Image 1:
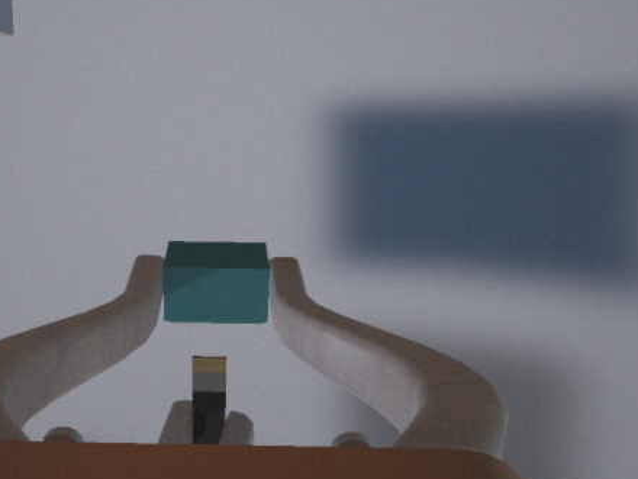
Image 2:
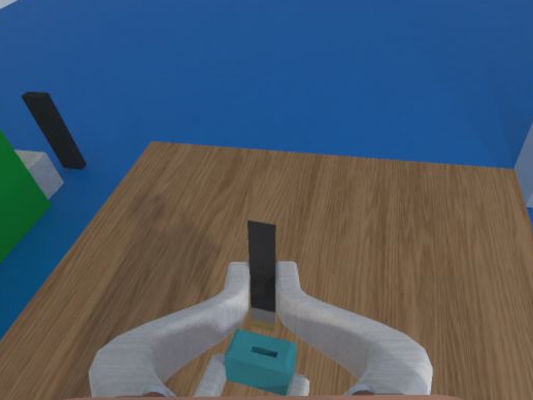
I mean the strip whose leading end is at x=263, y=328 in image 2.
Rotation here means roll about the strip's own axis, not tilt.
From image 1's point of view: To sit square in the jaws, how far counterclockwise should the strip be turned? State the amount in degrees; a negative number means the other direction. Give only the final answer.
-16

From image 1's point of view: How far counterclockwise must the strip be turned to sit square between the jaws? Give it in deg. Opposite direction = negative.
-16
